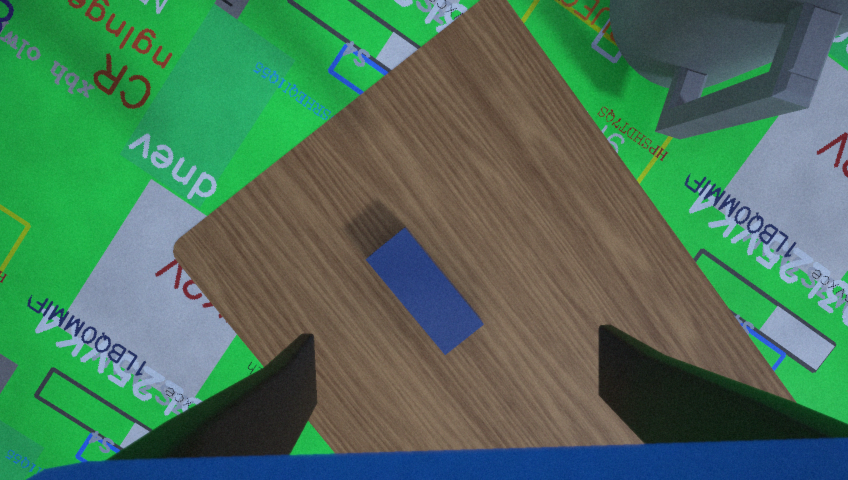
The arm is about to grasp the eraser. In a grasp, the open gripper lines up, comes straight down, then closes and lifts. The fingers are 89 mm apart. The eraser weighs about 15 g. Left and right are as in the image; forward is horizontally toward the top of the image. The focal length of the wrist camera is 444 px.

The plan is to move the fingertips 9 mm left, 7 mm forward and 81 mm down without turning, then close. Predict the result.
It's held firmly, and lifts cleanly.

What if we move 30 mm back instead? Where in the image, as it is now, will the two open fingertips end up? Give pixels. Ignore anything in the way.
[317, 462] and [595, 453]

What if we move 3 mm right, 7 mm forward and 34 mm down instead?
[344, 319] and [573, 312]

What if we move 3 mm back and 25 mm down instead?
[331, 353] and [571, 346]

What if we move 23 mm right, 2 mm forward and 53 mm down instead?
[396, 319] and [601, 313]
